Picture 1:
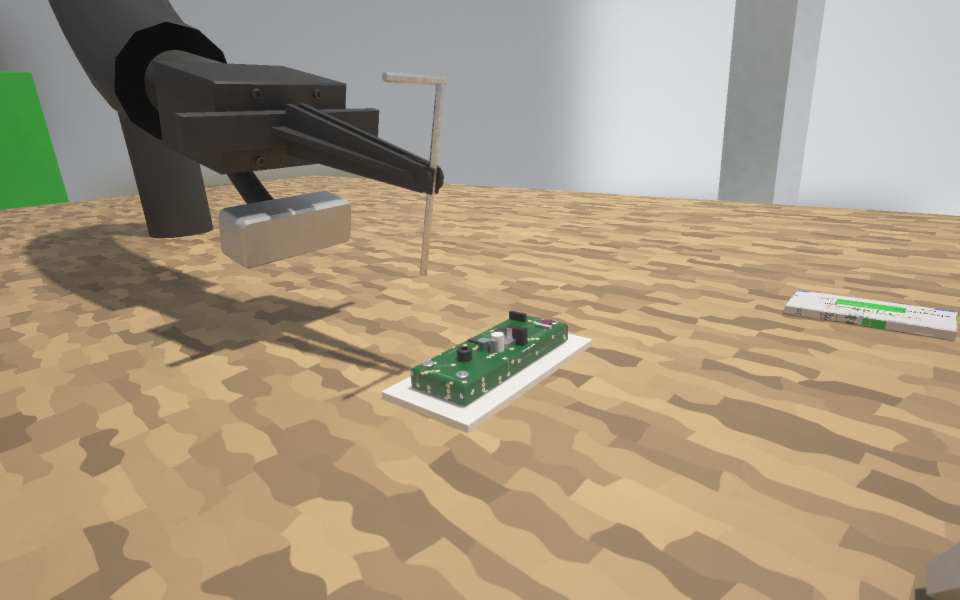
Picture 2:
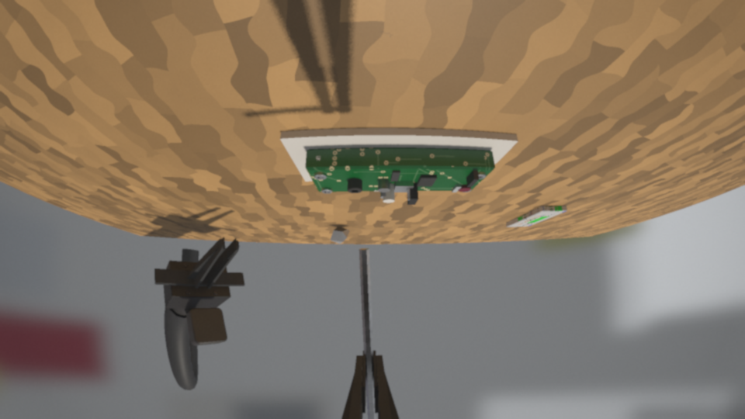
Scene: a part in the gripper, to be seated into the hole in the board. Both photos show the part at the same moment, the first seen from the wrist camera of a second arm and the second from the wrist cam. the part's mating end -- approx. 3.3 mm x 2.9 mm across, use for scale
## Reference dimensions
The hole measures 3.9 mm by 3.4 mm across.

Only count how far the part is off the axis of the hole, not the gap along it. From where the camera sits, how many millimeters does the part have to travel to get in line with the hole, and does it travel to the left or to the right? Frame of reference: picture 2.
3.3 mm, to the left
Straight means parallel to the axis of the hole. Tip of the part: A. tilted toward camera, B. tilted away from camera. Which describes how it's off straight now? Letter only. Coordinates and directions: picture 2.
A
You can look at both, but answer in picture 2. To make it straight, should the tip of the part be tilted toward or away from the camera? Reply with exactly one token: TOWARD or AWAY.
AWAY
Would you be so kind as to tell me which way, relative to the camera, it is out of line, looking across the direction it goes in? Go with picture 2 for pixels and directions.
Toward the camera
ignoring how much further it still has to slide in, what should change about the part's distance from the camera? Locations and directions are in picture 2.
make it farther
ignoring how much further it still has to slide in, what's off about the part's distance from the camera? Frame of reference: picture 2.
it's too close
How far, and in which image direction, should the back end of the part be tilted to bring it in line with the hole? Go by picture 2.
1.7° to the left
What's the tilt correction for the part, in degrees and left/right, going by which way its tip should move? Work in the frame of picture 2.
1.7° right
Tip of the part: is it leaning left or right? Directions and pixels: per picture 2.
Left.
